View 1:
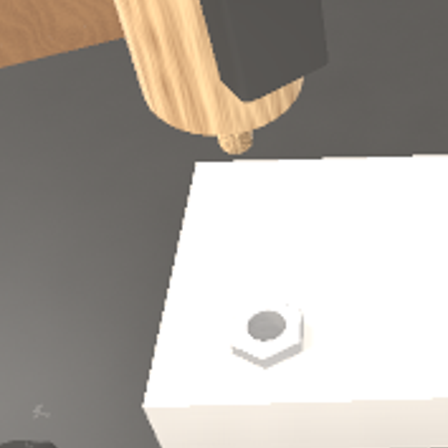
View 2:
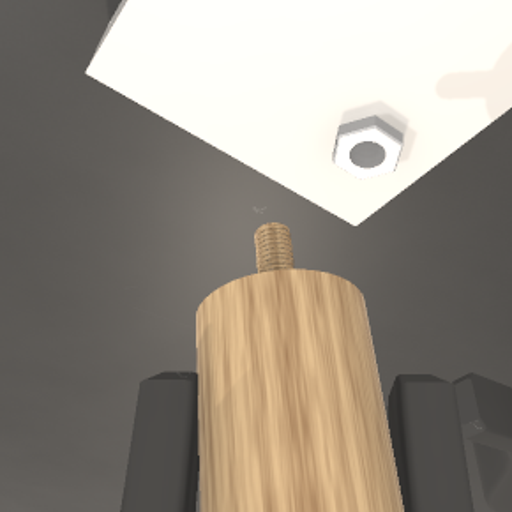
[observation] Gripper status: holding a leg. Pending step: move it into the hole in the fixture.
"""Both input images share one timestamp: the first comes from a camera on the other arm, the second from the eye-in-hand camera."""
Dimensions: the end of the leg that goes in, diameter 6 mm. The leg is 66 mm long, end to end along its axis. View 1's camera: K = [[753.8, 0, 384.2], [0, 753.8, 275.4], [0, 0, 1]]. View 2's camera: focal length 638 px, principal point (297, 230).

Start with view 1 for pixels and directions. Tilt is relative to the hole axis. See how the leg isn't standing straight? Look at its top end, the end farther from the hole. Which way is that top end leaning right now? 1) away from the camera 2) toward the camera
2
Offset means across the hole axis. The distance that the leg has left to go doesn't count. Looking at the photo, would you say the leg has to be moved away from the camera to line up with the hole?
No
